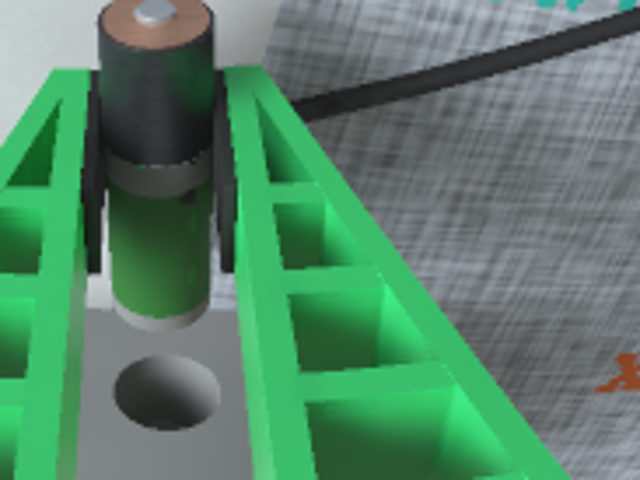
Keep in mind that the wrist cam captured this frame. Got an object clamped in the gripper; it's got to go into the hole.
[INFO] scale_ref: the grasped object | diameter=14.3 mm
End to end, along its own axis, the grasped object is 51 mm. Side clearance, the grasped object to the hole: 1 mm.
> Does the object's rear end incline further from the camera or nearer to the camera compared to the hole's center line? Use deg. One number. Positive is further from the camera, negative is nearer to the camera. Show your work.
If it were straight, the object would be seen about 46° from end-on
It's seen about 42° from end-on
Its rear end leans 46 - 42 = 4° nearer to the camera, so its leading end points further from the camera
Answer: -4
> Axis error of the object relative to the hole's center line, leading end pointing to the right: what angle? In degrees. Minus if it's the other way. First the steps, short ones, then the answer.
Leading end at (161, 297)
50 mm back along its center line: (156, 17)
If it were straight, that would be at (176, 5)
The difference has a component of 19.1 px to the left
At about 8.25 px/mm, that's 19.1 / 8.25 = 2.3 mm
Its rear end leans asin(2.3 / 50) = 3° that way, so its leading end points to the right
Answer: 3
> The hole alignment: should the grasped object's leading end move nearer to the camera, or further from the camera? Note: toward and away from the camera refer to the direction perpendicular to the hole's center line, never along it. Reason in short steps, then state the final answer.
Leading end at (161, 297), hole at (167, 391)
Gap along the axis ≈ 16.8 mm
Pushed straight in, it lands at (157, 370)
Its miss has a component of 20.5 px further from the camera
Scale that way ≈ 4.6 px/mm
Offset = 20.5 / 4.6 = 4.5 mm
Answer: nearer
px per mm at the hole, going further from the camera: 4.7
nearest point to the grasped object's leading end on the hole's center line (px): (172, 319)
